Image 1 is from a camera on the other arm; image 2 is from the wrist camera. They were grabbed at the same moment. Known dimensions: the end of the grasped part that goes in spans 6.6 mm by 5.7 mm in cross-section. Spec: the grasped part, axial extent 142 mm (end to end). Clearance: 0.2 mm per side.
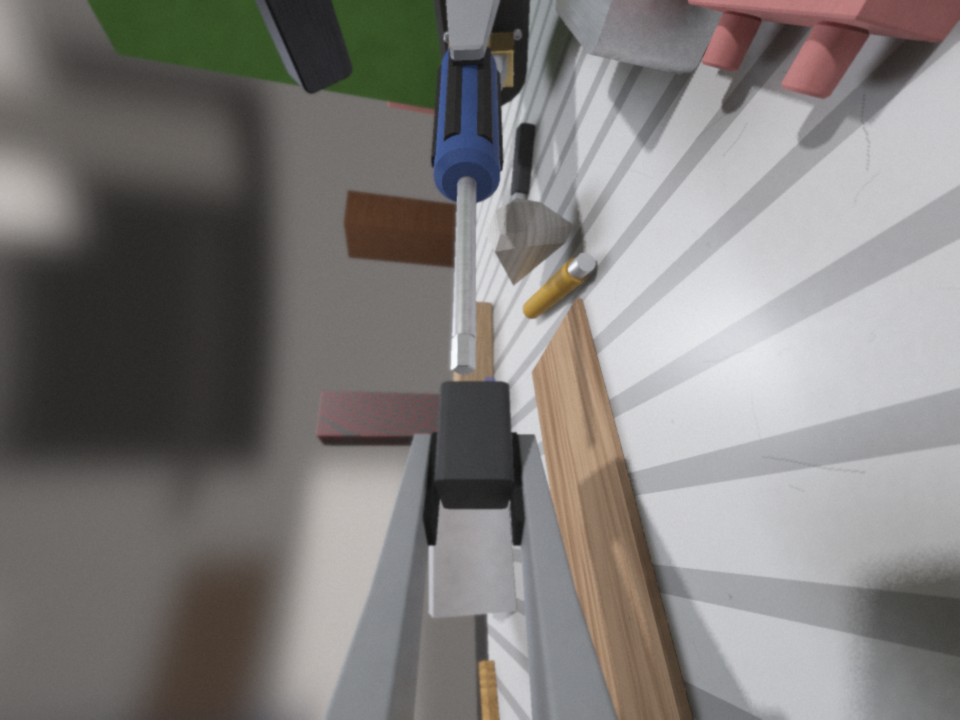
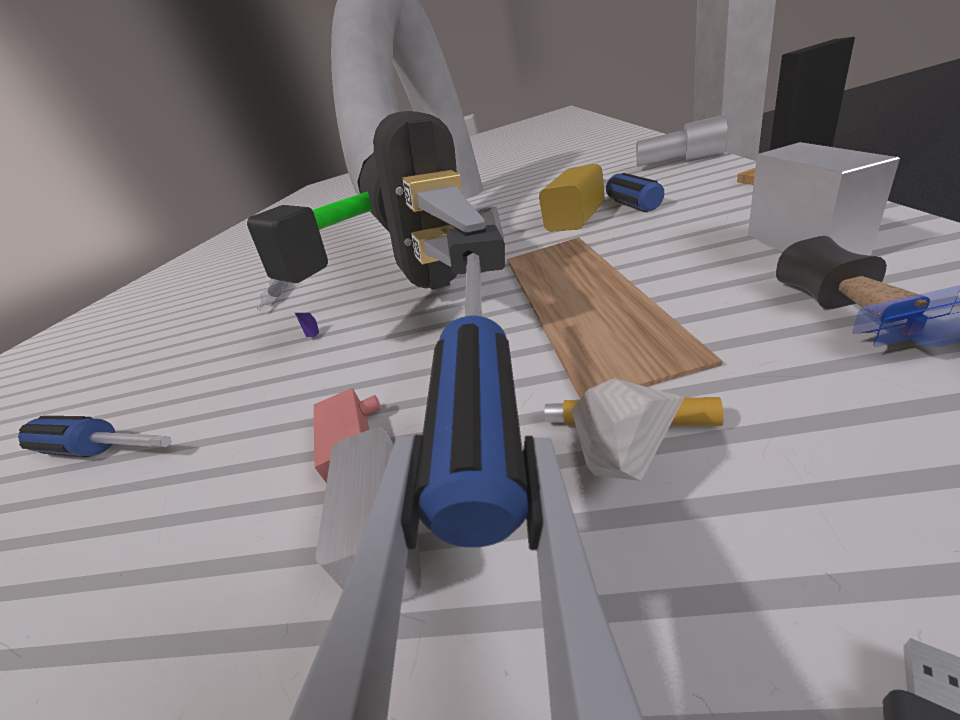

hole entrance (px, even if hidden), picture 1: (471, 398)
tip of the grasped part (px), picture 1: (463, 370)
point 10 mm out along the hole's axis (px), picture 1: (471, 365)
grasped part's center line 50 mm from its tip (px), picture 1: (466, 231)
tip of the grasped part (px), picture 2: (473, 259)
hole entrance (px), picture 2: (468, 256)
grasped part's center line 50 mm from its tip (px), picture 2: (473, 309)
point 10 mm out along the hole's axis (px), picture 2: (470, 264)
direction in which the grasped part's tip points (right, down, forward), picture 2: [-0.01, -0.60, 0.80]
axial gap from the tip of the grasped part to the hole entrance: 9 mm
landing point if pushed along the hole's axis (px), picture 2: (471, 252)
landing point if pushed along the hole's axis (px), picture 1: (462, 401)
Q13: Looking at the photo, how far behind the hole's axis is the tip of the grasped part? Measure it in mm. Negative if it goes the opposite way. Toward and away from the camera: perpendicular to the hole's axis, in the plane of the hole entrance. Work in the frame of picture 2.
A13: -2
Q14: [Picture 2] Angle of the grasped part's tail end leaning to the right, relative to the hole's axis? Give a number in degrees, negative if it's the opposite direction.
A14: -7
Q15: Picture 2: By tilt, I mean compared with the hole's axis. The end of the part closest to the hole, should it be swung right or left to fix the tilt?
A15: It should be swung left.
